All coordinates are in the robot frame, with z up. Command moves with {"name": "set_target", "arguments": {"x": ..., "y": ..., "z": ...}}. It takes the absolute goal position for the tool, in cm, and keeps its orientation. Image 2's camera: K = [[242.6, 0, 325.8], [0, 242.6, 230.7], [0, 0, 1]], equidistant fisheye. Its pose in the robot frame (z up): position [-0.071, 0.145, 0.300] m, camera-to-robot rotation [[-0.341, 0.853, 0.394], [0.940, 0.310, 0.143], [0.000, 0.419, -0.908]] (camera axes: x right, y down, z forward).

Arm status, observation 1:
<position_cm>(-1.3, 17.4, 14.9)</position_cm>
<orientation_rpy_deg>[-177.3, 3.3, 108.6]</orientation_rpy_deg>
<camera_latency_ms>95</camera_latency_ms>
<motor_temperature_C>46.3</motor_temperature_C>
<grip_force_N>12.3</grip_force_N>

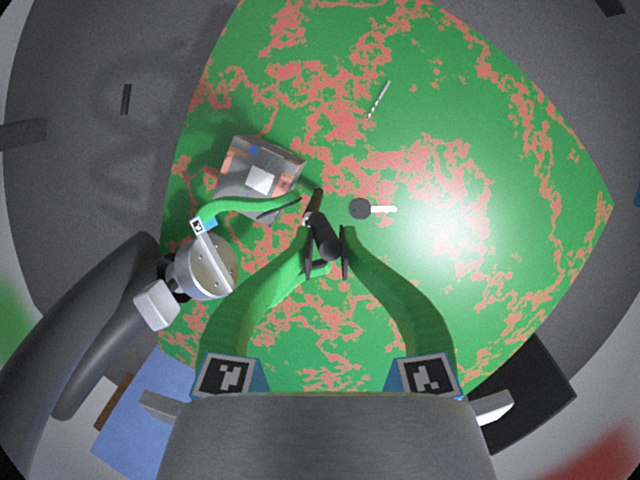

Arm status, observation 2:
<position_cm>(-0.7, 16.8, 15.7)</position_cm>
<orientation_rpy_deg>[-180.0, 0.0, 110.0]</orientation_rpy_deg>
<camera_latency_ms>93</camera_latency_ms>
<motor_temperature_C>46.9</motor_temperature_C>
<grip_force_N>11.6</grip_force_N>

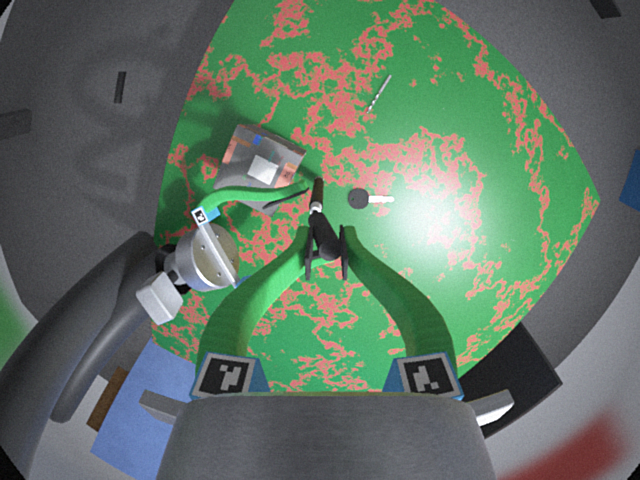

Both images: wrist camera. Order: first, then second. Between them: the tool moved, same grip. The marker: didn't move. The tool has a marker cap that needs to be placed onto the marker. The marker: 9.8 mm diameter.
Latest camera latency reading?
93 ms
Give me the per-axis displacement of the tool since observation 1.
(0.6, -0.6, 0.8)
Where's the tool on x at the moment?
-0.7 cm
